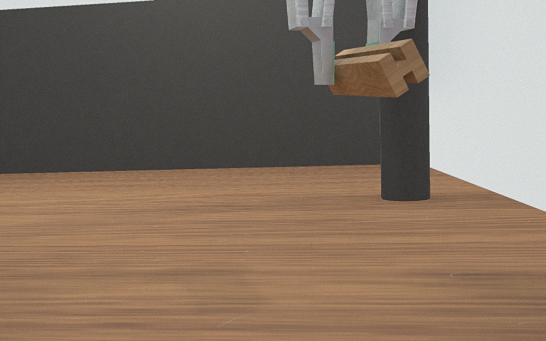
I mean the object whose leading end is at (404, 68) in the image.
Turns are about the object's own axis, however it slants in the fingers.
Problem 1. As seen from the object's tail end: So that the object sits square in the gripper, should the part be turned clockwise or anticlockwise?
anticlockwise

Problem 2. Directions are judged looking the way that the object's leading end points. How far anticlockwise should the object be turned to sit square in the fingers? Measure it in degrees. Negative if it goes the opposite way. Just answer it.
31.2

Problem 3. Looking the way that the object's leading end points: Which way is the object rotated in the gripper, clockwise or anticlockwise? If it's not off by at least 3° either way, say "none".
clockwise

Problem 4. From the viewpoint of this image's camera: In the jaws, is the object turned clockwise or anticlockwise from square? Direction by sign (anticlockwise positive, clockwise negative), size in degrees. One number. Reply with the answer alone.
31.2
